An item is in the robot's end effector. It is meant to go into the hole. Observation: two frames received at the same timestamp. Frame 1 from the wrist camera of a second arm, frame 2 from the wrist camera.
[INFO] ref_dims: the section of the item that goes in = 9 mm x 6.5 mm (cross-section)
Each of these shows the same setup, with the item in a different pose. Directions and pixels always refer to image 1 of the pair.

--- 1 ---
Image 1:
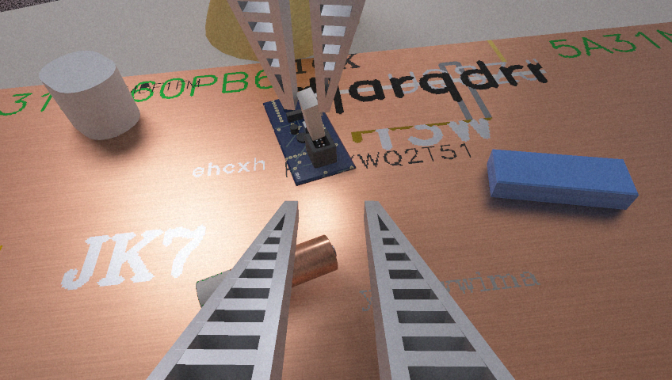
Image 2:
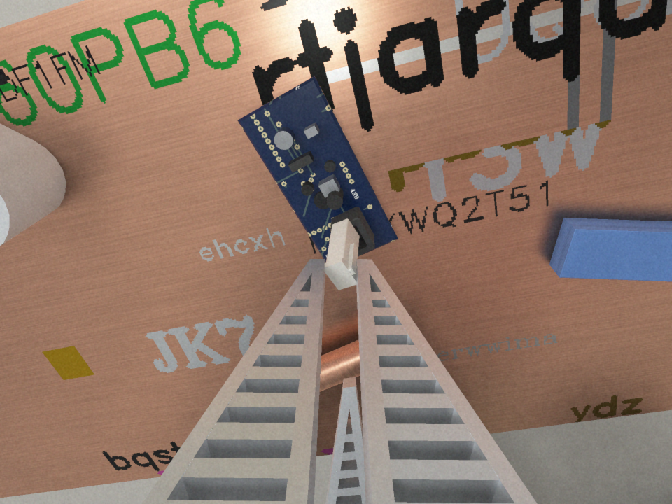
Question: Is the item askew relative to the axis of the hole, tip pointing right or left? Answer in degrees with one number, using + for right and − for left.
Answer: 6.0
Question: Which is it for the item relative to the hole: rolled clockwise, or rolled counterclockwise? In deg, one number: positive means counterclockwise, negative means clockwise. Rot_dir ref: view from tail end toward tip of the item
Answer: 0.5
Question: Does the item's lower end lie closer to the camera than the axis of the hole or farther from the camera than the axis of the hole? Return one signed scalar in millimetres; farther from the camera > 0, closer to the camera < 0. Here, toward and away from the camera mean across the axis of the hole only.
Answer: 4.8
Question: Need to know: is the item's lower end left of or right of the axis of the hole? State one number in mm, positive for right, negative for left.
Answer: -1.5
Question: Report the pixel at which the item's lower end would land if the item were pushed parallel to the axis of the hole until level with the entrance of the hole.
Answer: (316, 133)

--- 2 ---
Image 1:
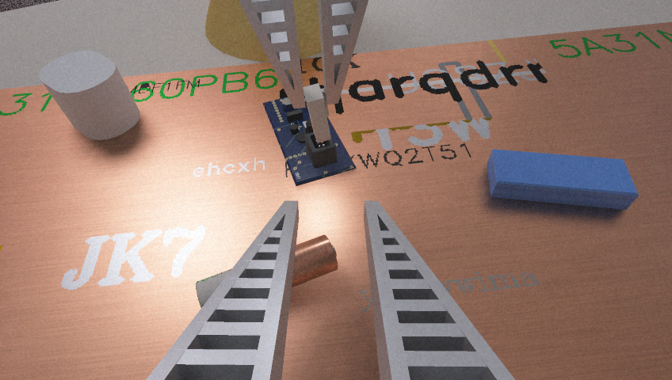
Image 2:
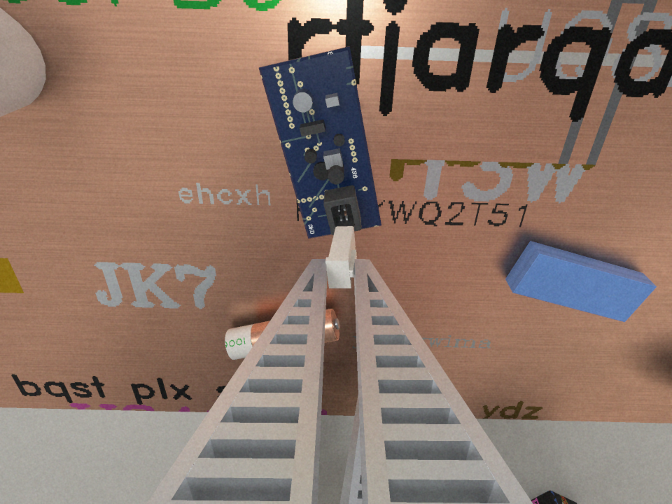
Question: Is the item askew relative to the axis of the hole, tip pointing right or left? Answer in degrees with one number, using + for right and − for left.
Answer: 6.2
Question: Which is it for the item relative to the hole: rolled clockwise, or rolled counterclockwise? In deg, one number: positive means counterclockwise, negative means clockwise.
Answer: -6.4
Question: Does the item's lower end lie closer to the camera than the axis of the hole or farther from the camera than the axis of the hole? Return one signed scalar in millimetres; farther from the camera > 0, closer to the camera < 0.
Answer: -4.3
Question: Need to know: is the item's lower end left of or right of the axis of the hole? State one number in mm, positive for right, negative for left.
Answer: 1.2
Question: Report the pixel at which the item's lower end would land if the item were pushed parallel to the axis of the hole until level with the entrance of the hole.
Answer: (323, 146)
